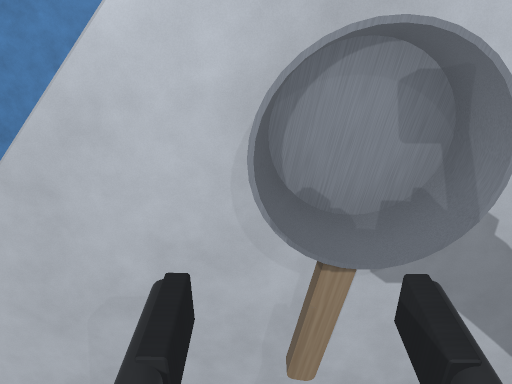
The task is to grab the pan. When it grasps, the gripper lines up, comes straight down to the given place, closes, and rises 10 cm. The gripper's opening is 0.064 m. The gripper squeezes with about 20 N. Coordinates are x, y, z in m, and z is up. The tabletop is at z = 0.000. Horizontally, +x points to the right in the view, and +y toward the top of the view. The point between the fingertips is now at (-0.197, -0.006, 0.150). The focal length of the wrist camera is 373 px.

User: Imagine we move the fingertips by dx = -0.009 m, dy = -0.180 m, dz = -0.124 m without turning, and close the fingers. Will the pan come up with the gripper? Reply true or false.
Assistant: false
